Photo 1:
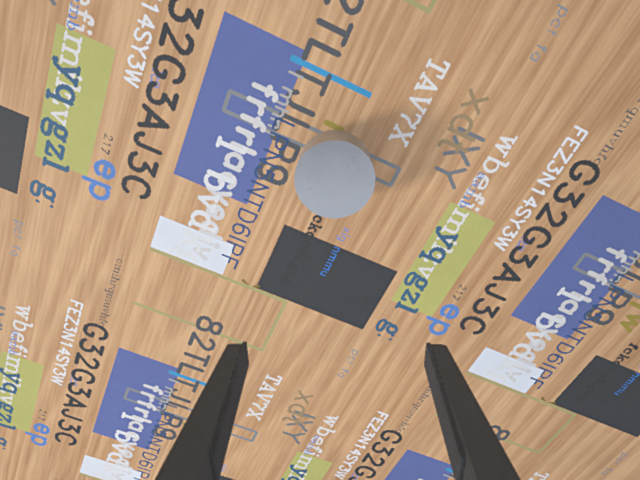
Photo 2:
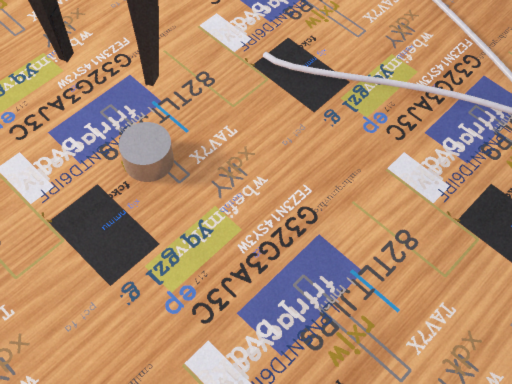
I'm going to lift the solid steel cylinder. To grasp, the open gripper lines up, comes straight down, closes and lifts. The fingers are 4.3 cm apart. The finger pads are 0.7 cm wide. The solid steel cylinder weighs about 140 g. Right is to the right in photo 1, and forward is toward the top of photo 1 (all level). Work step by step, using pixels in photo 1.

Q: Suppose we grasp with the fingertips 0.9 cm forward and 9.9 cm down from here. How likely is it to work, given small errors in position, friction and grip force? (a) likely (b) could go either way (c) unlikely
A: Open fingertips: (286, 189) and (384, 188)
Their height above the table: 0.9 cm
Way in: clear.
The fingers overlap it by 1.2 cm from their tips.
Width at the pads: 3.1 cm
Once gripped, the pads press on it about 10° from head-on.
Weight: about 140 g
Center of mass: (334, 173), 0.7 cm horizontally from the middle of where it's gripped
The pads can hold that.
Answer: a
